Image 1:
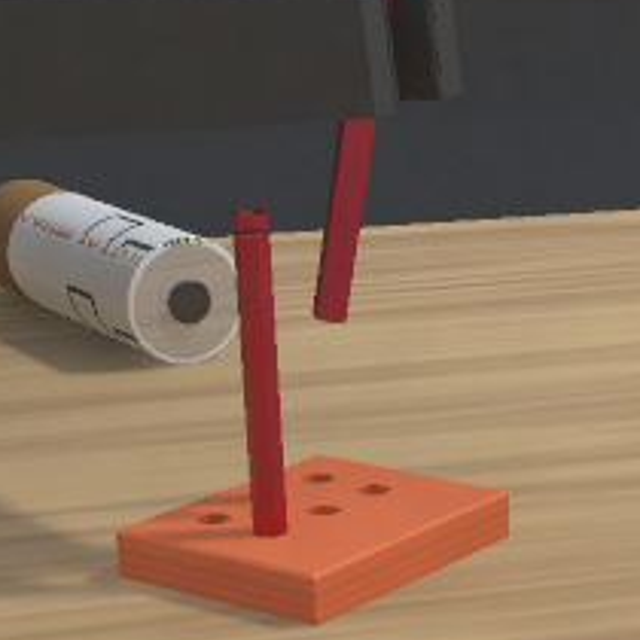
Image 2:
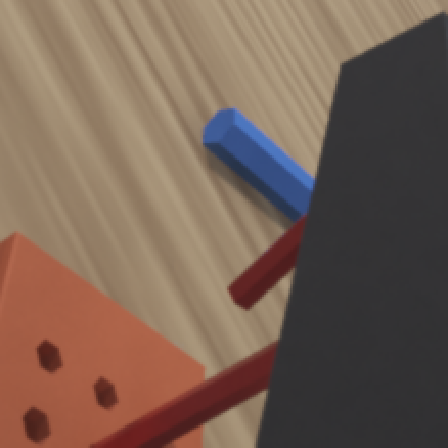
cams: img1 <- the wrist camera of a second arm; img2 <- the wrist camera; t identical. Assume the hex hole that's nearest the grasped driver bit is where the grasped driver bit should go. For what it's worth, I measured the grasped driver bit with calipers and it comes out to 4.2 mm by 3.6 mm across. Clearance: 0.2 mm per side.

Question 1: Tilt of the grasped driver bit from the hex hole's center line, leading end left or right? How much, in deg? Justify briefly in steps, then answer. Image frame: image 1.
Leading end at (328, 319)
20 mm back along its center line: (352, 152)
If it were straight, that would be at (320, 150)
The difference has a component of 32.5 px right
At about 8.64 px/mm, that's 32.5 / 8.64 = 3.8 mm
Its back end leans asin(3.8 / 20) = 11° that way, so its leading end points left
Final answer: Left, 11°
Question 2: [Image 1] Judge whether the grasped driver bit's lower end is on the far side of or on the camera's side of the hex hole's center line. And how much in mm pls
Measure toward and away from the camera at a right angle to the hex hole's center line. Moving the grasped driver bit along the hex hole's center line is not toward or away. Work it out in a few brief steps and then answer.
Image 1: leading end at (328, 319), hex hole at (323, 510)
Image 2: leading end at (238, 297), hex hole at (105, 394)
Let g be the gap along the axis, d the offset away from image 1's camera, and s the offset to the right in image 1
s ≈ 1.8 mm
In image 1 it looks 22.7 mm out along the axis: 0.95 g + 0.31 d = 22.7
In image 2 it looks 18.1 mm out along the axis: 0.79 g - 0.6 d + 0.06 s = 18.1
Solving: g = 23.6 mm, d = 1.0 mm
Final answer: Far side, 1.0 mm
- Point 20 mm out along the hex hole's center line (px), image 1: (315, 350)
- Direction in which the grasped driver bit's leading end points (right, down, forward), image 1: [-0.17, 0.94, 0.30]
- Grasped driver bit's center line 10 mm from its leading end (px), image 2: (295, 244)
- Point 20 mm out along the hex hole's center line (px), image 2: (227, 323)
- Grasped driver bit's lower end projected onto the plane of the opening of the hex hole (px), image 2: (95, 381)
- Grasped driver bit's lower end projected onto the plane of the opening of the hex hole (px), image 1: (338, 507)
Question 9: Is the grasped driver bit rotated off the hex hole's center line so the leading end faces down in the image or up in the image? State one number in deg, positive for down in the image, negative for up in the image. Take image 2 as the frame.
11
